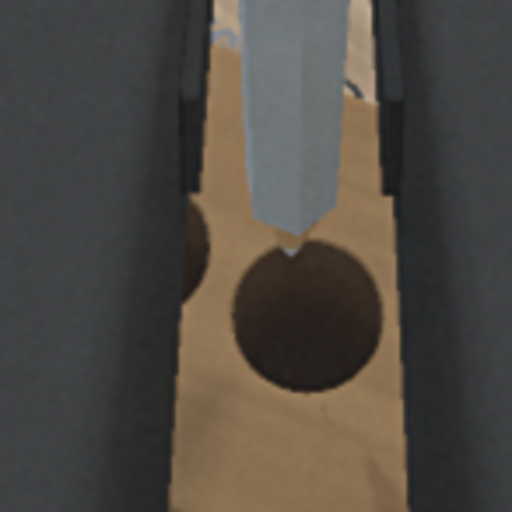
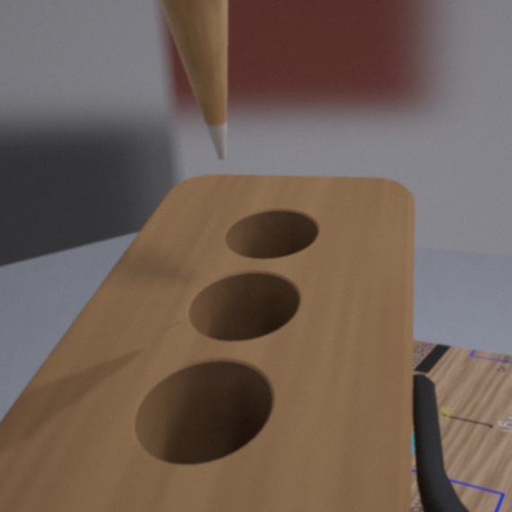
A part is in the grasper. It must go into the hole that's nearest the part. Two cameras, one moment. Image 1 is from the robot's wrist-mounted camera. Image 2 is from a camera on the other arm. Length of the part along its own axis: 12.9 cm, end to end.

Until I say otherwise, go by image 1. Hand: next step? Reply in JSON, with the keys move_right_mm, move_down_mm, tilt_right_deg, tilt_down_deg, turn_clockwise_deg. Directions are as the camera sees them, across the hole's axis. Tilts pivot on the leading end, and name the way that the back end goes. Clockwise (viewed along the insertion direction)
{"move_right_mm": 1.7, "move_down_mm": 0.5, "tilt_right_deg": 0, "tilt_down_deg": 0, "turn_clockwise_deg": 0}

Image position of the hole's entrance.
(307, 315)

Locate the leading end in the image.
(291, 251)

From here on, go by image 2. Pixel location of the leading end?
(222, 158)

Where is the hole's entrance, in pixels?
(244, 302)

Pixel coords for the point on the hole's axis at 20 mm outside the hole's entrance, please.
(220, 170)

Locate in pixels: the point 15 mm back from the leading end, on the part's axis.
(199, 26)

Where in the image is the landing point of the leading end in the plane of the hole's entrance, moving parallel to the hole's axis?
(246, 295)

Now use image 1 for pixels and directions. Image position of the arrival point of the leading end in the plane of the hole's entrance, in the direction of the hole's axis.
(290, 310)

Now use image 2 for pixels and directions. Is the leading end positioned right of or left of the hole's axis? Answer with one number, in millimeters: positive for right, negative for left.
0

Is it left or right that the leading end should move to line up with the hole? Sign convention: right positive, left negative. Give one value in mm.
0
